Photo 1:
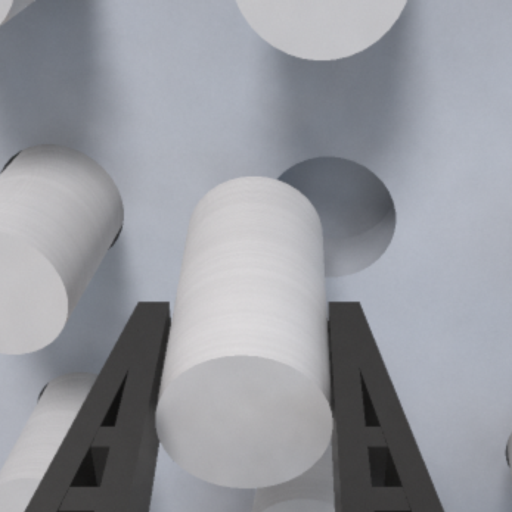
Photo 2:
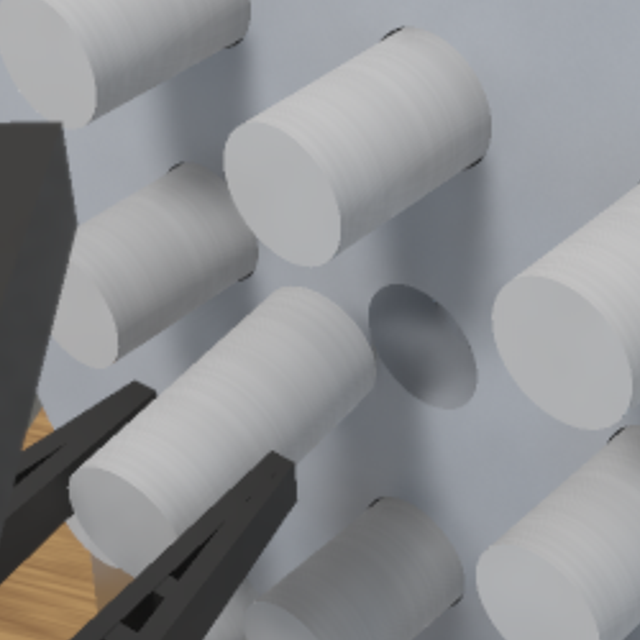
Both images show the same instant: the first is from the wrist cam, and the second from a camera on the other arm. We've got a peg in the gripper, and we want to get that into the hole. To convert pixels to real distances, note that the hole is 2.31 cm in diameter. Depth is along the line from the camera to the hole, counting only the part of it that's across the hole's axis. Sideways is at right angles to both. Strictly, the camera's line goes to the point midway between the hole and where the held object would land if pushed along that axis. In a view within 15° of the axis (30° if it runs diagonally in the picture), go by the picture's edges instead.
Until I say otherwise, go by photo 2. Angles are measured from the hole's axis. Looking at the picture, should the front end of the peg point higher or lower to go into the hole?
lower
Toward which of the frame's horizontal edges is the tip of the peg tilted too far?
Toward the top edge
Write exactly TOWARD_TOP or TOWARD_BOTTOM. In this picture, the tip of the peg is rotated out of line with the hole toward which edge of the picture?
TOWARD_TOP
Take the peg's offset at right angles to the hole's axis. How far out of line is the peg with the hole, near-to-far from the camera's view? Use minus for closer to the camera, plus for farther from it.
+5.3 mm
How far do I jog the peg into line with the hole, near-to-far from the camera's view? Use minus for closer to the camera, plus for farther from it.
-5.3 mm
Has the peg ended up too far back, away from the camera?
Yes
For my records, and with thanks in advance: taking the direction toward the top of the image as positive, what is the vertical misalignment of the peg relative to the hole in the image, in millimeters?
+10.1 mm
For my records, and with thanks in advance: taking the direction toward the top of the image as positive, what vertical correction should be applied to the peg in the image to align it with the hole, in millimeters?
-10.1 mm
